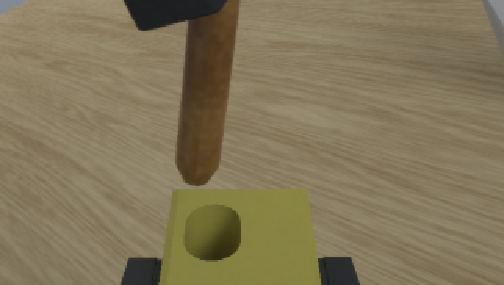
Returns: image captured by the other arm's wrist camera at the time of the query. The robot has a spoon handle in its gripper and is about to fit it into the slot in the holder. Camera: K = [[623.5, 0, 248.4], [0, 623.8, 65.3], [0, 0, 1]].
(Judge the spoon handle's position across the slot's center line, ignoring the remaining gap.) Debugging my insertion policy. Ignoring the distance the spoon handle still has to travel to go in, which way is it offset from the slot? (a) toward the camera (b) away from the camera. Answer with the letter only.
b
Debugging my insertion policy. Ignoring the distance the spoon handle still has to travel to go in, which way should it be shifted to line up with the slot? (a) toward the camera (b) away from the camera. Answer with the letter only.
a
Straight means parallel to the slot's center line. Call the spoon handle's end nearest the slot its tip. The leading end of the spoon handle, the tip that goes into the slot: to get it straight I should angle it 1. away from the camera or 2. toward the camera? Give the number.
1
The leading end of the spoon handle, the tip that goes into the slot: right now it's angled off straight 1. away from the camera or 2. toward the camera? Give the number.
2
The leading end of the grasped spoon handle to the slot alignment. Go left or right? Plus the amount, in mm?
2.7 mm right
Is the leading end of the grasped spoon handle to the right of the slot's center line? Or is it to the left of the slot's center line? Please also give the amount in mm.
2.7 mm left
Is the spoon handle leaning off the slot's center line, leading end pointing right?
No
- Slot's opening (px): (212,231)
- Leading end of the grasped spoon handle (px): (196,174)
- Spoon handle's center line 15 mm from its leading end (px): (204,99)
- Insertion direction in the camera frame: [-0.01, 0.88, 0.47]
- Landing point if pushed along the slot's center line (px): (198,222)
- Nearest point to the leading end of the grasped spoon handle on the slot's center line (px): (211,182)
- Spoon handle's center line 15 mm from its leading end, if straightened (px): (193,102)
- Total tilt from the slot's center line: 8 deg
